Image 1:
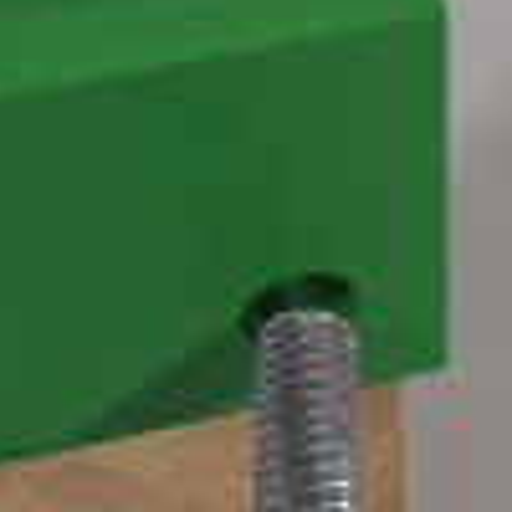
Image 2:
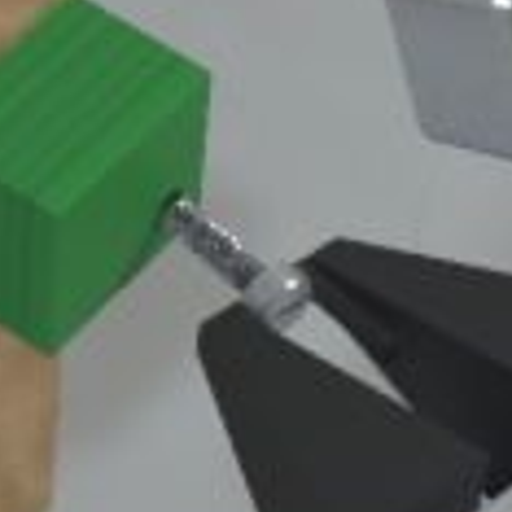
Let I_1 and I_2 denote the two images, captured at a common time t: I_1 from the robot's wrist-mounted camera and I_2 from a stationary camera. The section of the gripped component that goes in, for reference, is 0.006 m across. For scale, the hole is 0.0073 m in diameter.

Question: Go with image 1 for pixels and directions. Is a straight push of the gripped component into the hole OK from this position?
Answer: Not yet. Tilt the gripped component's tail end 10.6 deg to the right, pivoting on its tip. Then slide it straight in.
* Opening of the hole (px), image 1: [300, 312]
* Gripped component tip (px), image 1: [307, 336]
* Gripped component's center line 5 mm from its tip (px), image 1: [307, 425]
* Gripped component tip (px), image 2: [176, 213]
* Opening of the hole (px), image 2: [168, 209]
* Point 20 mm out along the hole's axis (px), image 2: [271, 272]
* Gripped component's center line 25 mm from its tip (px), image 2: [286, 308]
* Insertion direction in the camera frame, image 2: [-0.77, -0.44, 0.46]
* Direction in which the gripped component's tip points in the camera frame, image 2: [-0.64, -0.53, 0.55]
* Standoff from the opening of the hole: 1.6 mm
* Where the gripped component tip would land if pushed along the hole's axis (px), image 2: [168, 208]
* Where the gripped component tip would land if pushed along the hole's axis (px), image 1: [302, 310]
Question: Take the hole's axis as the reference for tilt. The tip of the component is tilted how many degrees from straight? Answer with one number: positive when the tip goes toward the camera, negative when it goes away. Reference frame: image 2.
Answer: -6.5°
